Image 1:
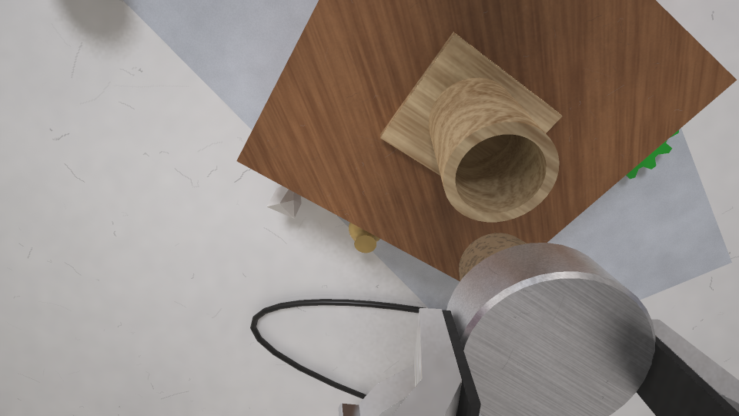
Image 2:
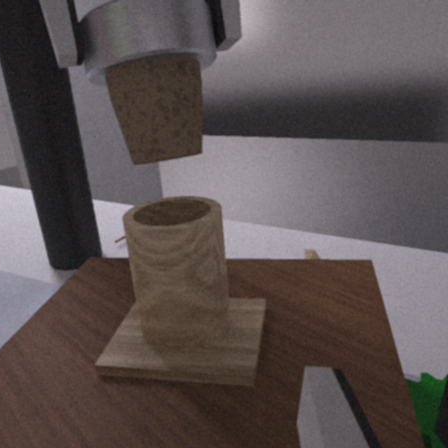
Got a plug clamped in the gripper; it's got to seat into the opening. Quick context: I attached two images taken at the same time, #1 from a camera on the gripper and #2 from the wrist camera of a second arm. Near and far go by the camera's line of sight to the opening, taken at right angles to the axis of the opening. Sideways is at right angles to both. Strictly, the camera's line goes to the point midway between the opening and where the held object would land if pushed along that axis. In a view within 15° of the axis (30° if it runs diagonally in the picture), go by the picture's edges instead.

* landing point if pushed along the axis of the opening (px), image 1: [479, 221]
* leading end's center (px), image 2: [168, 159]
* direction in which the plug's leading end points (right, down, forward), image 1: [0.01, -0.32, 0.95]
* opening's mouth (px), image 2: [171, 211]
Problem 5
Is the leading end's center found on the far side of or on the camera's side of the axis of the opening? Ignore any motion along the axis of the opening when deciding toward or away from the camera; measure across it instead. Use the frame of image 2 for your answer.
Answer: camera's side
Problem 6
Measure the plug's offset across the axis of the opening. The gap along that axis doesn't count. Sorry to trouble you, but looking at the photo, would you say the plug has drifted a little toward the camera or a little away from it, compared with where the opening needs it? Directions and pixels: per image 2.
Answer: toward
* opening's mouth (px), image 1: [500, 176]
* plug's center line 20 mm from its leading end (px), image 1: [516, 299]
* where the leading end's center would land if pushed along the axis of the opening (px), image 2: [176, 229]
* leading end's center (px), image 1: [495, 266]
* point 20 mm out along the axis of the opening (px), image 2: [165, 162]
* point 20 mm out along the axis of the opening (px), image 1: [516, 206]
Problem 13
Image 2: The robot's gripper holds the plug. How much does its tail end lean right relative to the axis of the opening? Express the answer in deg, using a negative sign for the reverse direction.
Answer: -3
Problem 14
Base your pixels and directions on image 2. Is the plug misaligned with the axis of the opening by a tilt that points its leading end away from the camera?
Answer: no
